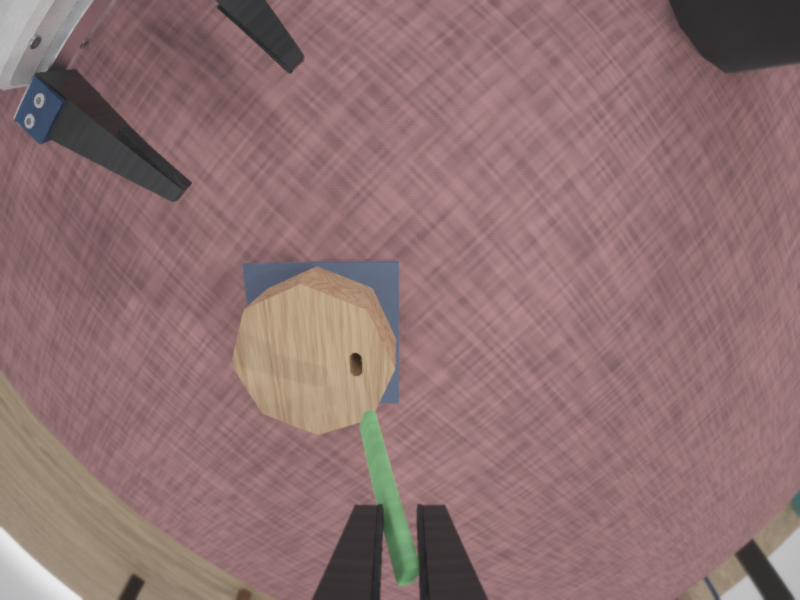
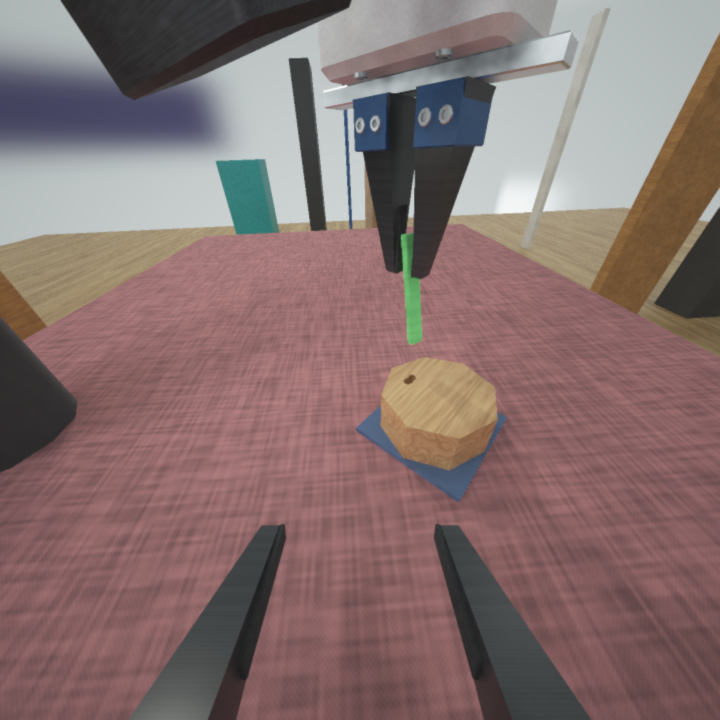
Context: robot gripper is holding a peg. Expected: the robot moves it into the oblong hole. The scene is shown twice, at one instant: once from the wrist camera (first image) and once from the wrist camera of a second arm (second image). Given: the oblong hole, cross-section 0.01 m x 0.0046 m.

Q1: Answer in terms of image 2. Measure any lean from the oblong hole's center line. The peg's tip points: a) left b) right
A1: b
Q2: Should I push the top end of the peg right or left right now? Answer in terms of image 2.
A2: Right
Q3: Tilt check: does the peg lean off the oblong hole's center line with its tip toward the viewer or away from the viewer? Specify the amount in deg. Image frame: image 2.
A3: Toward, 11 degrees
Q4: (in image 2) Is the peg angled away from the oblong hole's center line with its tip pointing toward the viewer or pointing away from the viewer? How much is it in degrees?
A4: Toward, 11 degrees
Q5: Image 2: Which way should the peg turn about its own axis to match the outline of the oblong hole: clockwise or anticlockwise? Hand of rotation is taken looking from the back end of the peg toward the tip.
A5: Anticlockwise
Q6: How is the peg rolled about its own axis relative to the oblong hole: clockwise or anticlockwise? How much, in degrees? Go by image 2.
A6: Clockwise, 17 degrees
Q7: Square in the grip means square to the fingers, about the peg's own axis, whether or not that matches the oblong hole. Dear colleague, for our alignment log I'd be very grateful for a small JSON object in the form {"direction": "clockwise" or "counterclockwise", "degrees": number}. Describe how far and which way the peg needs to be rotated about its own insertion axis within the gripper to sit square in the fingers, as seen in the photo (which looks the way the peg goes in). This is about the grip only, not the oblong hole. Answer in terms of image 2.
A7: {"direction": "counterclockwise", "degrees": 17}
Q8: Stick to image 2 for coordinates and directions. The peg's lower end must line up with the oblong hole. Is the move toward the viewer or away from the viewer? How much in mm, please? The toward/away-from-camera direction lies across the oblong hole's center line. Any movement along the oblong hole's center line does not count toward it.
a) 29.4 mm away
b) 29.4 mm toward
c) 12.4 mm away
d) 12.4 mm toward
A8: d
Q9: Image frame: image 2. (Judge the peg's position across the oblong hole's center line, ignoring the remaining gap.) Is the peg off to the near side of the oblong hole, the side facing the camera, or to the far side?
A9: far
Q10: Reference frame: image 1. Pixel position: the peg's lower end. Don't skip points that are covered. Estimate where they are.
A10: (367, 419)
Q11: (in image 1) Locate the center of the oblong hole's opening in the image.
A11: (355, 365)
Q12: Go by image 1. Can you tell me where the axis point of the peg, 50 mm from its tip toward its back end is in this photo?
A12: (400, 546)
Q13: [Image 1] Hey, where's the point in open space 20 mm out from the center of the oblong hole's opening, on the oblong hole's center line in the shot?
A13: (349, 394)
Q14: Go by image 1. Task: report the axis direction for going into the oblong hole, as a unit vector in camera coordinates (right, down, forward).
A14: [0.00, -0.31, 0.95]
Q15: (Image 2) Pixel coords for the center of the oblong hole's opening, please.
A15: (410, 378)
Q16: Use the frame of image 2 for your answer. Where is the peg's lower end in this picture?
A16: (415, 342)
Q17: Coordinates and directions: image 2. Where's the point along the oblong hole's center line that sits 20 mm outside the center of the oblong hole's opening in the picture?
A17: (413, 352)
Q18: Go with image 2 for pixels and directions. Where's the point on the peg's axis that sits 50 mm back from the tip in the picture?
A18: (410, 253)
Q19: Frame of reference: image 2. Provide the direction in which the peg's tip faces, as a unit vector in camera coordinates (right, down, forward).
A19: [0.13, 0.91, 0.40]
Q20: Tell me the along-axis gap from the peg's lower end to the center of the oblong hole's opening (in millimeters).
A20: 18.8 mm
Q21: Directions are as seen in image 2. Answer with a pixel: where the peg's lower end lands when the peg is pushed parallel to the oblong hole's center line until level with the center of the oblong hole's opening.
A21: (412, 366)
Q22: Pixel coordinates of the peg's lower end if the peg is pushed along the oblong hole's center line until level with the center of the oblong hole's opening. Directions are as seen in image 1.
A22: (371, 390)
